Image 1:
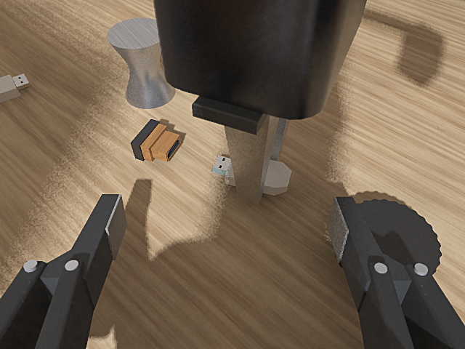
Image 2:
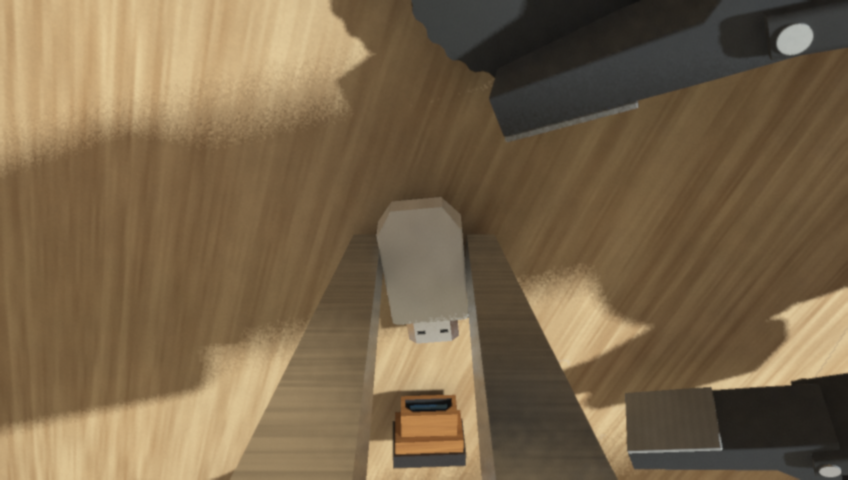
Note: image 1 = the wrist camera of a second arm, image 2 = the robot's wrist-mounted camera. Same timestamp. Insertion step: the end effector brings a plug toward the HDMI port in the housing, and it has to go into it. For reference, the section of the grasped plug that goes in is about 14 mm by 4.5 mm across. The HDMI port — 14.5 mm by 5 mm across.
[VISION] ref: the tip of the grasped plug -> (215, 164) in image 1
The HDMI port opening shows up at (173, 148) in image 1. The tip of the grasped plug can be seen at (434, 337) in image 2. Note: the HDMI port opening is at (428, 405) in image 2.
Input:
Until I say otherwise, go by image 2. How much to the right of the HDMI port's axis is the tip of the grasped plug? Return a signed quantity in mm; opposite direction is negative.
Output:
+1

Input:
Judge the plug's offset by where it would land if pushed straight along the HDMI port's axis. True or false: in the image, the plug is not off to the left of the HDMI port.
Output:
True

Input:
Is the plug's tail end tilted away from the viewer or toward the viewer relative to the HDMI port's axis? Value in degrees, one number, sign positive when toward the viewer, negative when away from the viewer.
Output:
+1
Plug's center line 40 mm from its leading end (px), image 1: (282, 179)
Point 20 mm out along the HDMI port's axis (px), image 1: (202, 158)
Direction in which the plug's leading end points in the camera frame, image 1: [-0.95, -0.22, 0.20]
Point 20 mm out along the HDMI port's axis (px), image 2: (429, 359)
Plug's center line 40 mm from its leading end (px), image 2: (418, 218)
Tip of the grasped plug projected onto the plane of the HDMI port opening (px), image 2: (433, 405)
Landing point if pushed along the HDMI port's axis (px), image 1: (172, 149)

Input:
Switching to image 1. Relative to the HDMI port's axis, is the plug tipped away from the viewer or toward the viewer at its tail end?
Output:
Away
